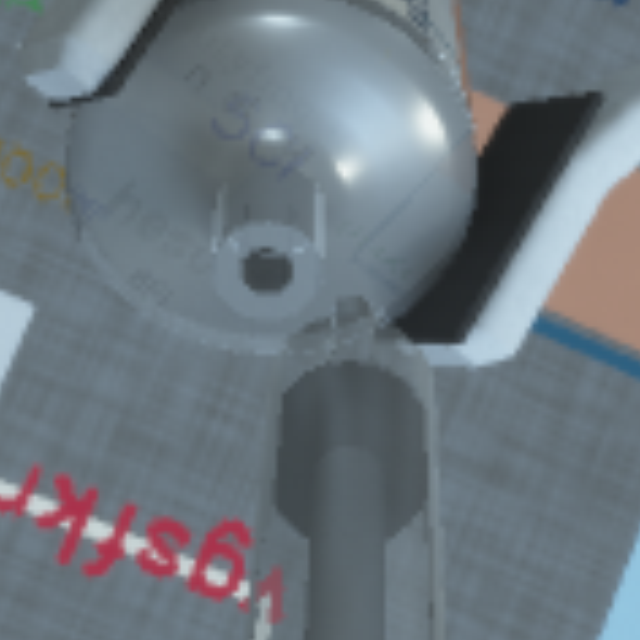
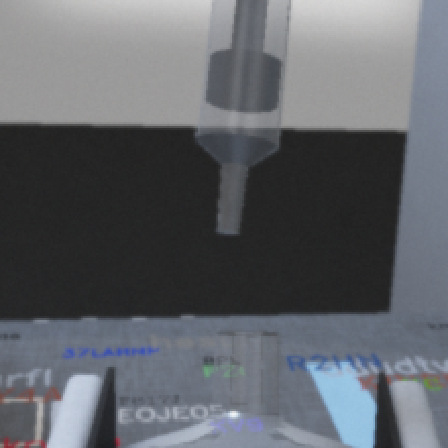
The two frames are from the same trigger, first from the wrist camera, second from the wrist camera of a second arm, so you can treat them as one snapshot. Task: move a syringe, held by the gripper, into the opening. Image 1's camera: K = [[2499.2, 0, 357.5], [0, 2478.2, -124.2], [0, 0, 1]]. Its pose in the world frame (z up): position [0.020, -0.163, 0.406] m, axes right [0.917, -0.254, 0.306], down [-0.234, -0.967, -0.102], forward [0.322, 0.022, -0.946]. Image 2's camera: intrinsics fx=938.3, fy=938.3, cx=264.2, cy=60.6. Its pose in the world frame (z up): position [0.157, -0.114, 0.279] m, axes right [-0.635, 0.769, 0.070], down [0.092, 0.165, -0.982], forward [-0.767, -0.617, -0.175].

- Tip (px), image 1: [353, 313]
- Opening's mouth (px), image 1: [266, 271]
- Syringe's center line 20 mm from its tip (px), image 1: [349, 449]
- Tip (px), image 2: [228, 232]
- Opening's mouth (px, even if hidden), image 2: [247, 333]
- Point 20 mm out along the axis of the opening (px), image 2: [250, 184]
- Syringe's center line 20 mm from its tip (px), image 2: [243, 85]
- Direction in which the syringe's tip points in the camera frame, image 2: [-0.09, 0.95, -0.31]
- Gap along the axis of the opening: 11.9 mm
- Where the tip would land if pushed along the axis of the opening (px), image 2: [225, 328]
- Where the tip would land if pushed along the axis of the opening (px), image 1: [351, 231]
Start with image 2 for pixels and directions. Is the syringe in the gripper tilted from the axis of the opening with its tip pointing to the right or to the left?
Left
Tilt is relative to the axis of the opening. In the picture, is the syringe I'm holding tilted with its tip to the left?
Yes
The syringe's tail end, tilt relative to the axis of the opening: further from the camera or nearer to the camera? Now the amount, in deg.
Nearer, 3°
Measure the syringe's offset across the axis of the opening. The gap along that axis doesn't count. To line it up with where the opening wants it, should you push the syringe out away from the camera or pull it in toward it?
Push out
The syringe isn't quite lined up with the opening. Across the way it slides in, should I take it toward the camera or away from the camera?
away
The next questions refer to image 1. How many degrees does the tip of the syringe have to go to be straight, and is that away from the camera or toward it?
5°, toward the camera
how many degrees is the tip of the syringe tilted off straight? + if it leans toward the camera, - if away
-5°
